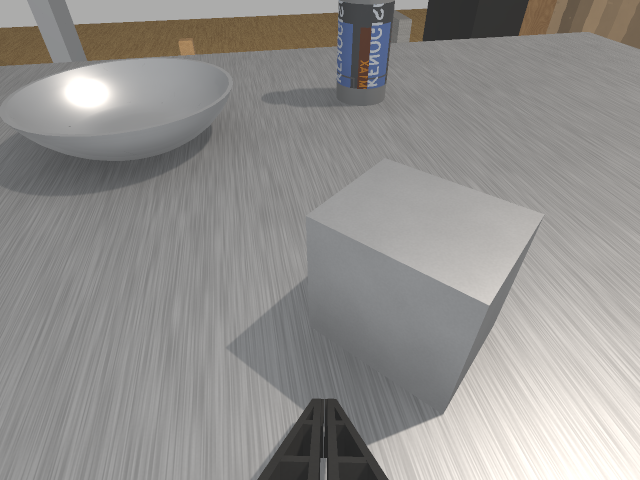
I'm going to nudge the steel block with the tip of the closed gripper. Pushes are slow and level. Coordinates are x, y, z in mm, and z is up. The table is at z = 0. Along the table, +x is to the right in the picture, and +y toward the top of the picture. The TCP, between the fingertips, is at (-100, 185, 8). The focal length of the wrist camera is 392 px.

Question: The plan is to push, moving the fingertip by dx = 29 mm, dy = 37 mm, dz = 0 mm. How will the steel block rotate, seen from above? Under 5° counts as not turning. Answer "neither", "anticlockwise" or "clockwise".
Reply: neither

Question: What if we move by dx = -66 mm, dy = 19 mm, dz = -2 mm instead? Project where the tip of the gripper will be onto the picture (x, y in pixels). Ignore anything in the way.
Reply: (145, 366)

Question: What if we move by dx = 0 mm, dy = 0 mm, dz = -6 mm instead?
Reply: (324, 420)

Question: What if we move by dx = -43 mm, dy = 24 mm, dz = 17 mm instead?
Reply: (200, 322)
